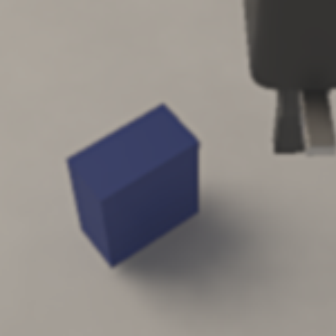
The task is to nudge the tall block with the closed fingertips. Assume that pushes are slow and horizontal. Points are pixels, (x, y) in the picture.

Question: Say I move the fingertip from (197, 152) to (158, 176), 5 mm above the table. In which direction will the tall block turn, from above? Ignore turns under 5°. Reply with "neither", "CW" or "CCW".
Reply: CCW
